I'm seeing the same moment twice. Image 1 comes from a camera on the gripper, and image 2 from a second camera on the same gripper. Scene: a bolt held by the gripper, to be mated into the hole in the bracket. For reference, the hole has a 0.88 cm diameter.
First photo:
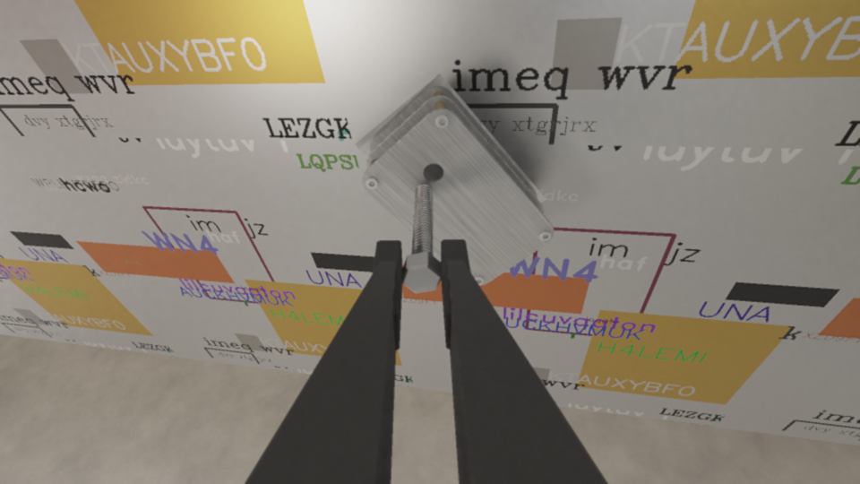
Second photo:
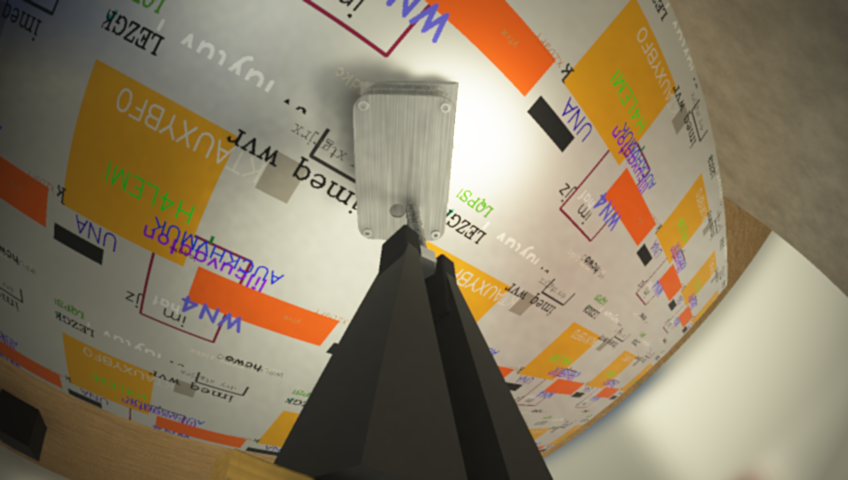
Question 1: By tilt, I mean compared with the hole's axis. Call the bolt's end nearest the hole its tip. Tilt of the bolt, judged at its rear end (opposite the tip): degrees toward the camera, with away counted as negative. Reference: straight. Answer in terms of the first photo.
-4°
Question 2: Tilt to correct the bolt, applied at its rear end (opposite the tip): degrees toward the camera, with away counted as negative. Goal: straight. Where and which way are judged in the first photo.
4°
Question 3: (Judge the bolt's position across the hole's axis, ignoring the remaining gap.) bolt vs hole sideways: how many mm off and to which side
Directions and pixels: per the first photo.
4.5 mm, left
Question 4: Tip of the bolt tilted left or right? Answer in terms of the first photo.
Right
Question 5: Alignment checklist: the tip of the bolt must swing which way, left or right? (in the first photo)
left
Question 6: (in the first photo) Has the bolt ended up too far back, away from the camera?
Yes
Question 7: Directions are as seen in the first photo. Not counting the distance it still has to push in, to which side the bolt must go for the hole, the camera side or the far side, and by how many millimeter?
To the camera side, 7.6 mm.
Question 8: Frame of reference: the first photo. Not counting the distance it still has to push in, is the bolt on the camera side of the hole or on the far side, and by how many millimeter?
On the far side, 7.6 mm.
